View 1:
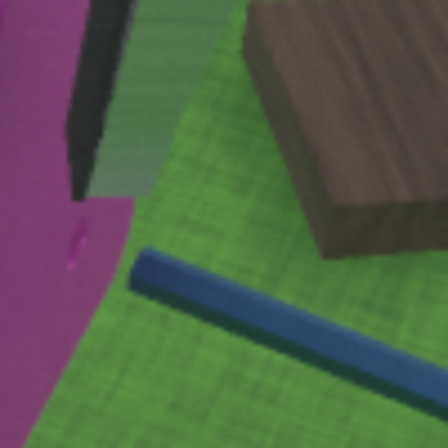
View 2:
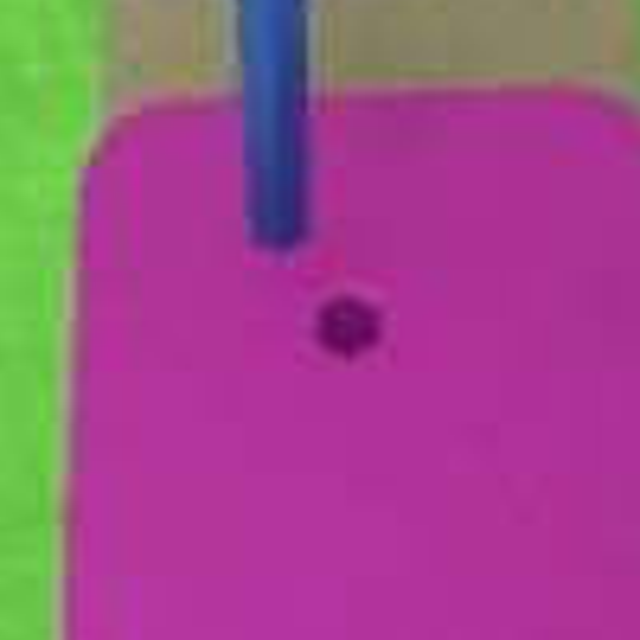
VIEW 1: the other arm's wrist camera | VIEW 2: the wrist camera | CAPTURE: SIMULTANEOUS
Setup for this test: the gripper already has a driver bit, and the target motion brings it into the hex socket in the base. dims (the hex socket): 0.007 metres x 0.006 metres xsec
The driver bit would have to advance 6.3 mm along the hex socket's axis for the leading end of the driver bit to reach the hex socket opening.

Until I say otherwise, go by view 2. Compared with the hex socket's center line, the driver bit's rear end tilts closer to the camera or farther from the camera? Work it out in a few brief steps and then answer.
Tip at (278, 226)
30 mm back along its center line: (272, 60)
If it were straight, that would be at (254, 82)
The difference has a component of 19.6 px farther from the camera
At about 10.9 px/mm, that's 19.6 / 10.9 = 1.8 mm
Its rear end leans asin(1.8 / 30) = 3° that way, so its tip points closer to the camera
So: Farther
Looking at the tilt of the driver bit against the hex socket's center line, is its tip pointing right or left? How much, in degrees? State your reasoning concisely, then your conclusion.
Tip at (278, 226)
30 mm back along its center line: (272, 60)
If it were straight, that would be at (254, 82)
The difference has a component of 21.0 px right
At about 12.29 px/mm, that's 21.0 / 12.29 = 1.7 mm
Its rear end leans asin(1.7 / 30) = 3° that way, so its tip points left
So: Left, 3 degrees
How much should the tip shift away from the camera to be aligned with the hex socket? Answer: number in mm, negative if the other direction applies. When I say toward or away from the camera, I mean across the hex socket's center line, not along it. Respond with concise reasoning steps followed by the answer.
View 2: tip at (278, 226), hex socket at (347, 321)
View 1: tip at (135, 267), hex socket at (77, 242)
Let g be the gap along the axis, d the offset away from view 2's camera, and s the offset to the right in view 2
s ≈ -5.1 mm
In view 2 it looks 9.5 mm out along the axis: 0.35 g + 0.93 d + 0.03 s = 9.5
In view 1 it looks 8.2 mm out along the axis: 0.98 g + 0.17 d - 0.13 s = 8.2
Solving: g = 6.3 mm, d = 8.0 mm
So: -8.0
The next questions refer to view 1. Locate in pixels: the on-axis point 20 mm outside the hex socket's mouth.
(227, 289)
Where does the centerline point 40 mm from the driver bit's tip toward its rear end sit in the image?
(418, 384)
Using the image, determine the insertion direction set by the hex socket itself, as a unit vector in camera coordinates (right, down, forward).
[-0.91, -0.30, 0.30]
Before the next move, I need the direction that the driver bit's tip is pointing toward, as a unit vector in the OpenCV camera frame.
[-0.88, -0.37, 0.28]
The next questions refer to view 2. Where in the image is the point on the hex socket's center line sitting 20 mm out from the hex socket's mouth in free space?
(338, 238)
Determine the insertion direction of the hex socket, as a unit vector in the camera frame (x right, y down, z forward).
[0.00, 0.45, 0.89]
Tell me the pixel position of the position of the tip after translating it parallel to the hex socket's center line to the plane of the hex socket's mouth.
(283, 251)
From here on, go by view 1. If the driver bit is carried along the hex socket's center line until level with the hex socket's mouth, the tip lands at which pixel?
(90, 253)
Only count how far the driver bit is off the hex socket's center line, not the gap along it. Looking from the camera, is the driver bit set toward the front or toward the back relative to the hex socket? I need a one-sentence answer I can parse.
It is set toward the back.
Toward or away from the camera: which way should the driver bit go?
Toward the camera
